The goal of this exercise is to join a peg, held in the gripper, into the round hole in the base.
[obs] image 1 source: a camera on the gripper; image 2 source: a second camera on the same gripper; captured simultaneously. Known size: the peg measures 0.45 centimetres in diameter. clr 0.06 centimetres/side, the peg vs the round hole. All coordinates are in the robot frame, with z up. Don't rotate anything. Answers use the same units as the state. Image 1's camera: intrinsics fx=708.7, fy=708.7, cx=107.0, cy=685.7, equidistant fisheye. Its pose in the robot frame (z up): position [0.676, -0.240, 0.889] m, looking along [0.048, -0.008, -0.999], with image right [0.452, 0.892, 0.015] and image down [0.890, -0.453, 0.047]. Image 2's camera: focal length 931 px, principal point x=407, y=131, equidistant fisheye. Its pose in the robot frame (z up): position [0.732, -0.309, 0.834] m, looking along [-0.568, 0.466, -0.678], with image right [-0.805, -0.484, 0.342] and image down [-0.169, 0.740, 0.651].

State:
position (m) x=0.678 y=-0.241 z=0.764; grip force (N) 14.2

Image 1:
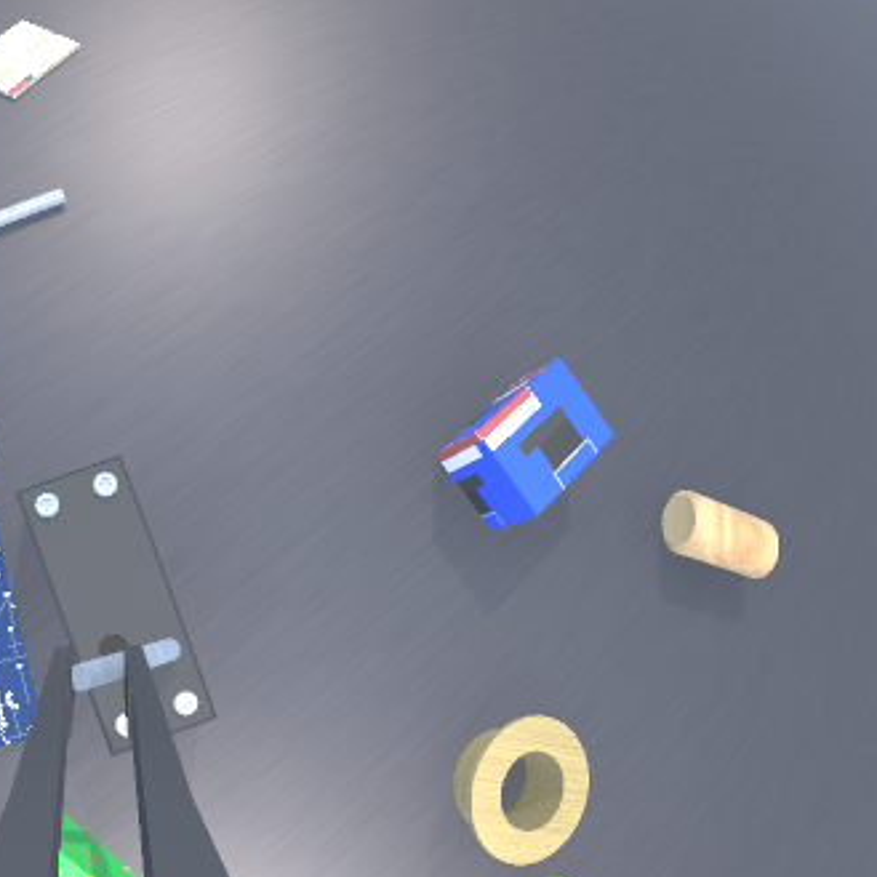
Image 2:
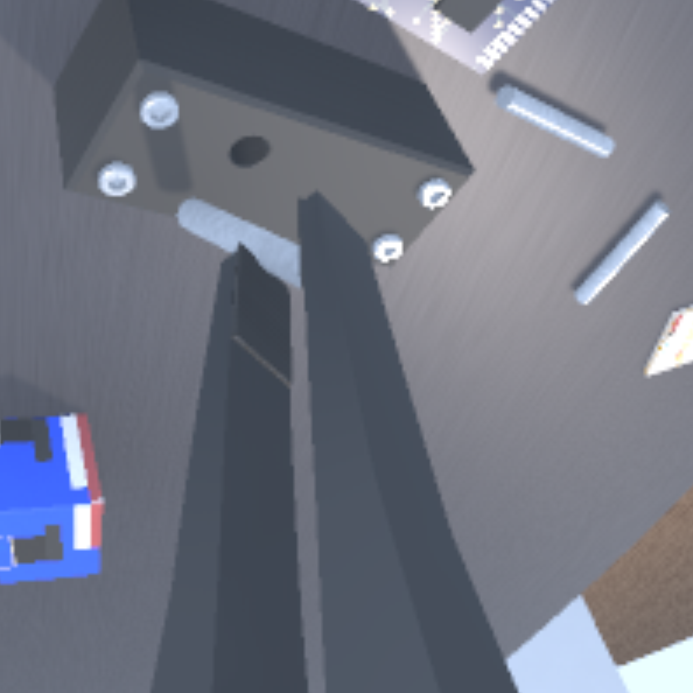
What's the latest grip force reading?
14.2 N
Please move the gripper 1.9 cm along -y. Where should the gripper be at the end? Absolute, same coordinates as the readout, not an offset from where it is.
x=0.678 y=-0.260 z=0.764
